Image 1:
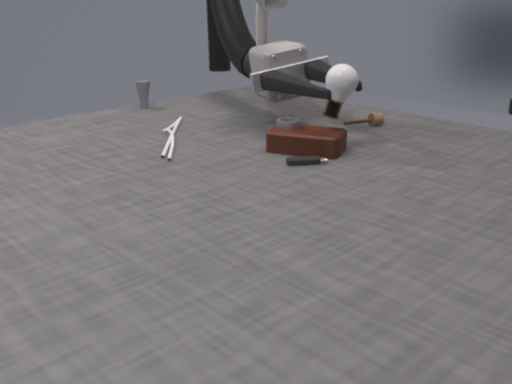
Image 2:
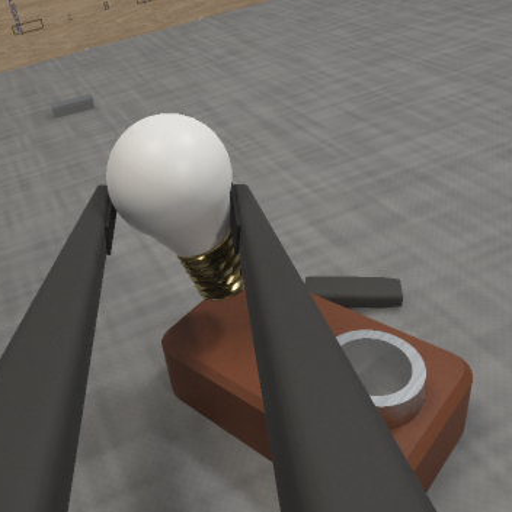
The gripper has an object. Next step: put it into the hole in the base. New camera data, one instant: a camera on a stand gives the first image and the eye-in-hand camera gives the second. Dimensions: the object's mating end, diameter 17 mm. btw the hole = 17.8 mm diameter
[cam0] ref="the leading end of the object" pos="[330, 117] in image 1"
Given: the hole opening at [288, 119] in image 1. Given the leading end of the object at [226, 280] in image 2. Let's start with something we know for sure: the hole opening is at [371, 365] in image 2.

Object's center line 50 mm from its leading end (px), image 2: [143, 130]

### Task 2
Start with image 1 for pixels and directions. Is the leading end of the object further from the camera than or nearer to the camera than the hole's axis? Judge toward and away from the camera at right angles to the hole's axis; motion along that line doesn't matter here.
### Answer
Nearer

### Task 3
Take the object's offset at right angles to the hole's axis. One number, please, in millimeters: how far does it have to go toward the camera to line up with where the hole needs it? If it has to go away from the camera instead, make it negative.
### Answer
-12.7 mm
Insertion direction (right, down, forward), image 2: [0.16, 0.83, 0.53]

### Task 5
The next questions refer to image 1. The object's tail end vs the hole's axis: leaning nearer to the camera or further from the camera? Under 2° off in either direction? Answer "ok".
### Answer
Further

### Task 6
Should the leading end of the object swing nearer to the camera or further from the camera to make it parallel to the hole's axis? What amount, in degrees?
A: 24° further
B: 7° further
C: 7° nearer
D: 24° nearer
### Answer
B
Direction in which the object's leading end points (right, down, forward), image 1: [-0.27, 0.93, 0.25]
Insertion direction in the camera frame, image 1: [0.01, 0.94, 0.35]
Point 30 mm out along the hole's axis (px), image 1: [288, 89]
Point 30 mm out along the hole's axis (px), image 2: [374, 264]
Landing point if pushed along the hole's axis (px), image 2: [228, 297]
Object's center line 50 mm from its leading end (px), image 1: [346, 66]
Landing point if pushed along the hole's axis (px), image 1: [330, 123]

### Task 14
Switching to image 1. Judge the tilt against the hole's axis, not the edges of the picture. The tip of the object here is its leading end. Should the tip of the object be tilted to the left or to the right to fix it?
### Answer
The tip should be tilted to the right.

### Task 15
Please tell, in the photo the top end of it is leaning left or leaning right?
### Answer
right
